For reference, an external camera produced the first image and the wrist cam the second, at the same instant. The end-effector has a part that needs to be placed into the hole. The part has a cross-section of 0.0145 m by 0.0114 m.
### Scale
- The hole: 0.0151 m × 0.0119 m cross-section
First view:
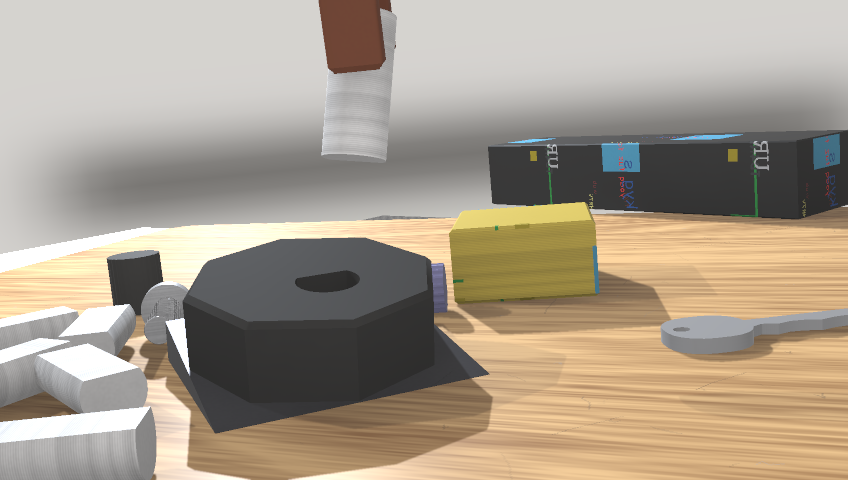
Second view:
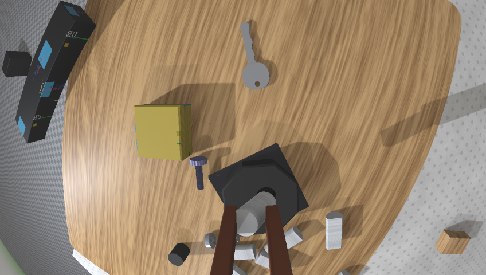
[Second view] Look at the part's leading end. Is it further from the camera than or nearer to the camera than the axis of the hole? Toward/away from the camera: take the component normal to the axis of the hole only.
nearer

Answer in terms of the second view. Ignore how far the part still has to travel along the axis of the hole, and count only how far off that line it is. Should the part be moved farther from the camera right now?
Yes

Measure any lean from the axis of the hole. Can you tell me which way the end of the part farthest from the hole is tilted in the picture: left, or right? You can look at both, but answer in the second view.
Left

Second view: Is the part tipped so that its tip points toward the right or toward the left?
Its tip points toward the right.

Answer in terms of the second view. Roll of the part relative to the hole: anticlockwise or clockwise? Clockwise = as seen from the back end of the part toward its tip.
clockwise

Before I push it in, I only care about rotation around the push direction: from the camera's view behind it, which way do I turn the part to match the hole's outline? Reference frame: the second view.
Counterclockwise

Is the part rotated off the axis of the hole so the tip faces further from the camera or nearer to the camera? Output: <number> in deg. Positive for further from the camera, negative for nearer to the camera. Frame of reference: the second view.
8

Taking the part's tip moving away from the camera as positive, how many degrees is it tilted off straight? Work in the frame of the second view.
8°
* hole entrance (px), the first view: [327, 280]
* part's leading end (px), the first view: [353, 158]
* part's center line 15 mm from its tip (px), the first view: [358, 92]
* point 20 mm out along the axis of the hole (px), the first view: [323, 197]
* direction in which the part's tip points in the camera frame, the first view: [-0.07, 1.00, -0.05]
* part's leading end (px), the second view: [264, 203]
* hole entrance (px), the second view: [266, 196]
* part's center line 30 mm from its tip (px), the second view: [245, 221]
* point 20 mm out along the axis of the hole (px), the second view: [268, 207]
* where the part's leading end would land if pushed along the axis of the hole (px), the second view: [262, 188]
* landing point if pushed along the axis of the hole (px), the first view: [358, 276]
